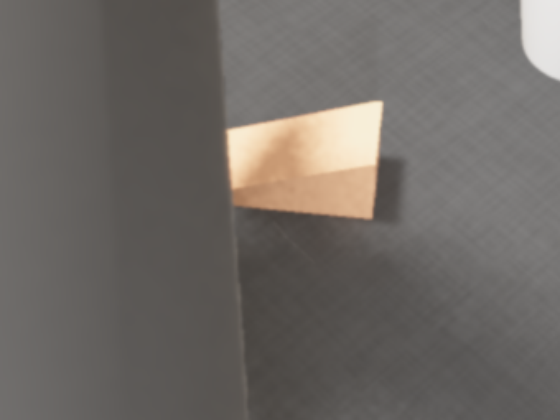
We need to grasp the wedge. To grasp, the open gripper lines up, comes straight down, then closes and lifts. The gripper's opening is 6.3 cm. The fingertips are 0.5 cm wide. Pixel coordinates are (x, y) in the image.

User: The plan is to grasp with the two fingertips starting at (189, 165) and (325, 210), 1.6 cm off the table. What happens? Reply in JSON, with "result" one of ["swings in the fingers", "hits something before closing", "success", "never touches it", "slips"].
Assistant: {"result": "slips"}
